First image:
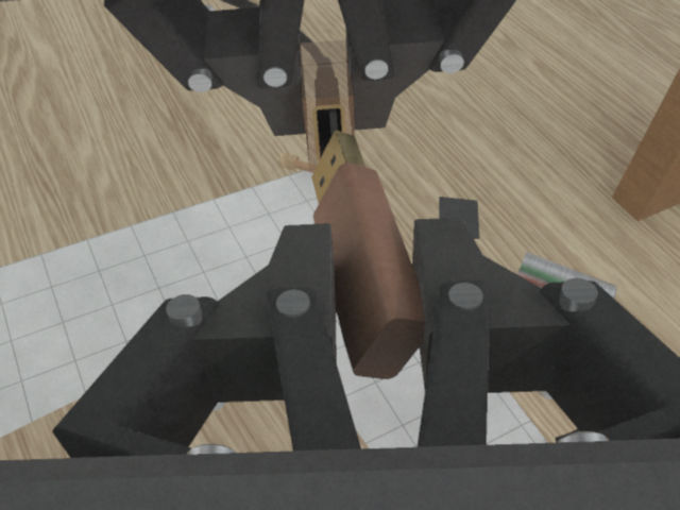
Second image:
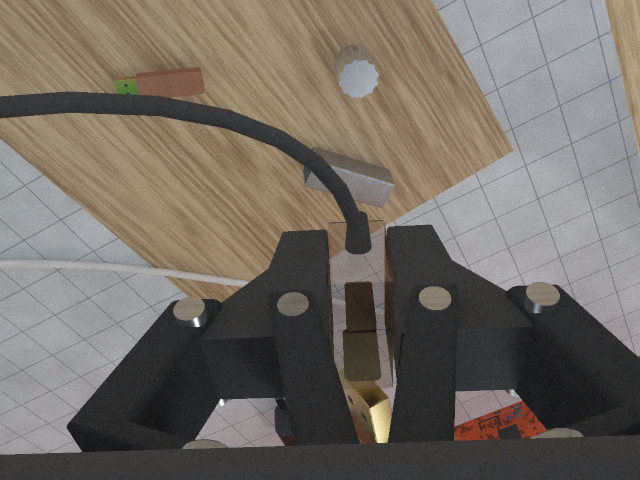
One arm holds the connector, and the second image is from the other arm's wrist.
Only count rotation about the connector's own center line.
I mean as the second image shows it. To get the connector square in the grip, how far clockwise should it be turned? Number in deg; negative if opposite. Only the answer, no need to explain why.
28
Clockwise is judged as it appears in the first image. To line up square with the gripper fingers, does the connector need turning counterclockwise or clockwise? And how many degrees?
28° counterclockwise
